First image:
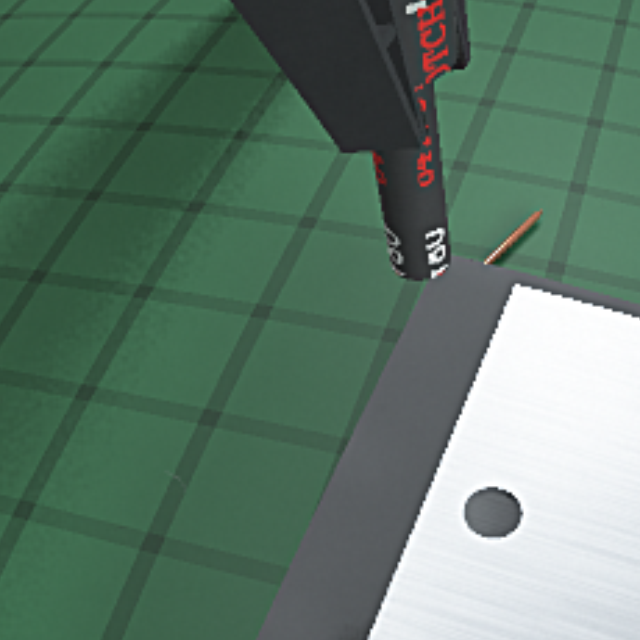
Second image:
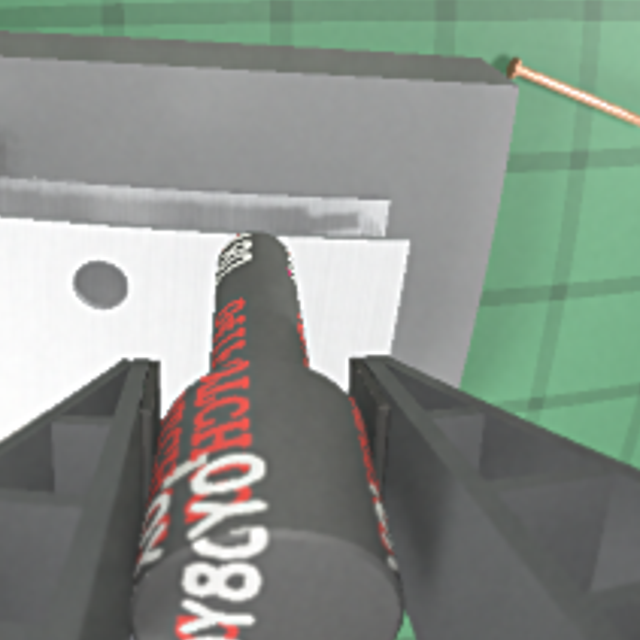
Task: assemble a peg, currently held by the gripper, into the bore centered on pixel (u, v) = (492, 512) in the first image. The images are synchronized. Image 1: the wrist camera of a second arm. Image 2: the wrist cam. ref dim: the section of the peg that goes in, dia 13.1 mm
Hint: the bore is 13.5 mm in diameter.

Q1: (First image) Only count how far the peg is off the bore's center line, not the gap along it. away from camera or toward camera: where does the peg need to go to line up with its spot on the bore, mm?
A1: toward camera, 39.2 mm
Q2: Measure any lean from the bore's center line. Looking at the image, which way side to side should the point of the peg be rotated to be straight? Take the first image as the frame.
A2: Left
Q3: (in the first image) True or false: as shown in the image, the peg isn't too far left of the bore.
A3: False
